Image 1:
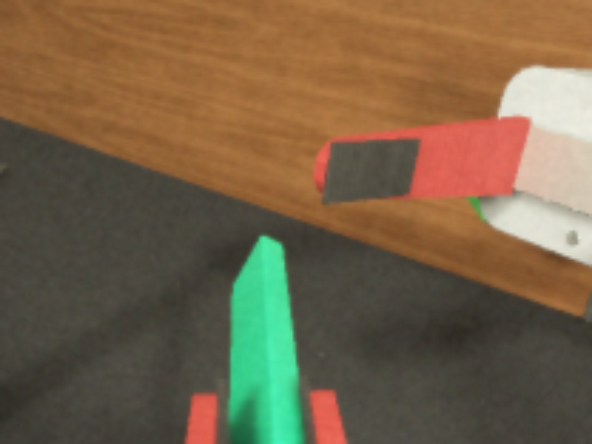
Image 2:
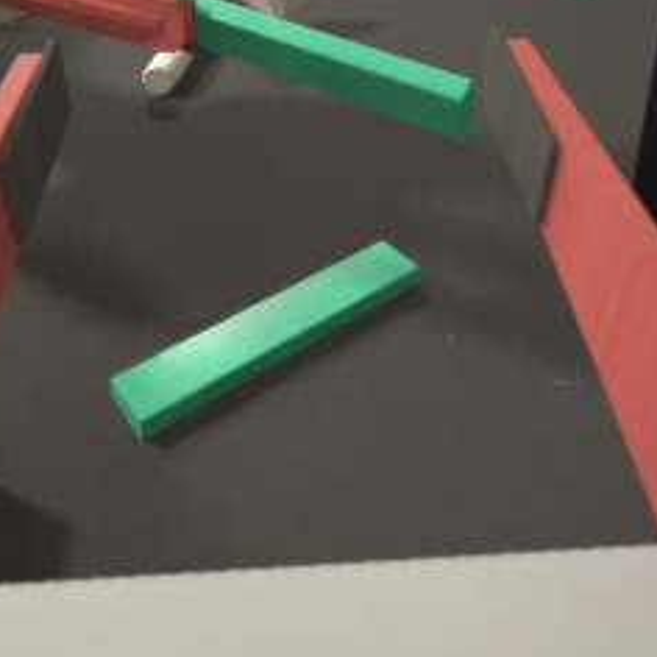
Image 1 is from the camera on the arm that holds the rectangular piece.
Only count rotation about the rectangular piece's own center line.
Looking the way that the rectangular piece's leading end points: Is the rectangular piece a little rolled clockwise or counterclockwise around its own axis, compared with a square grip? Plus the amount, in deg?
29.7° clockwise

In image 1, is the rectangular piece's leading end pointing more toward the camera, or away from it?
Away
